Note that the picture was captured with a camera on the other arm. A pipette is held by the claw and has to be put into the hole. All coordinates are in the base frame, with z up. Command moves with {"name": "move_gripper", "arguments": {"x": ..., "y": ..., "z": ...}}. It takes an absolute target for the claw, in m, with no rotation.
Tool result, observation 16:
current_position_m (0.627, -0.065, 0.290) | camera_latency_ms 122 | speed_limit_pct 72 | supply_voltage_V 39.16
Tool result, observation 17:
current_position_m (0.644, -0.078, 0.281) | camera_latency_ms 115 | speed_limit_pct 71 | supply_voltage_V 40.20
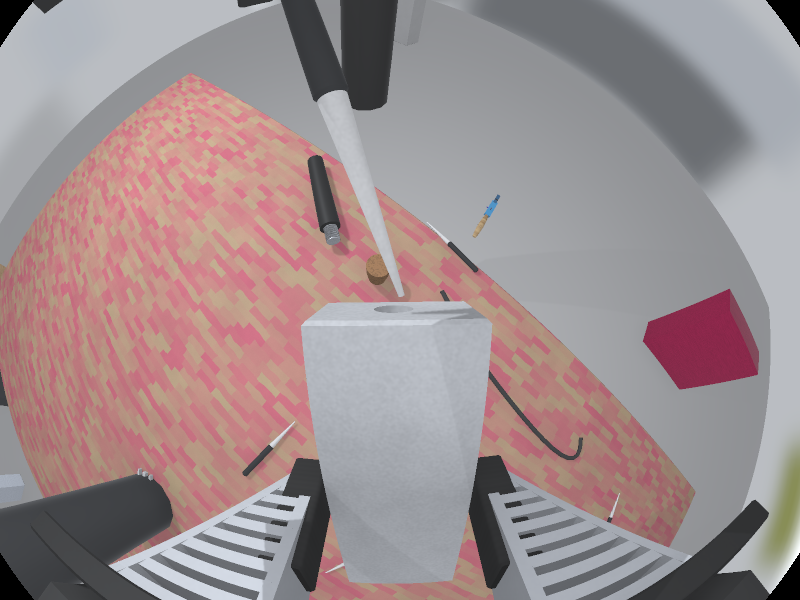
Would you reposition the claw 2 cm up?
{"name": "move_gripper", "arguments": {"x": 0.644, "y": -0.078, "z": 0.301}}
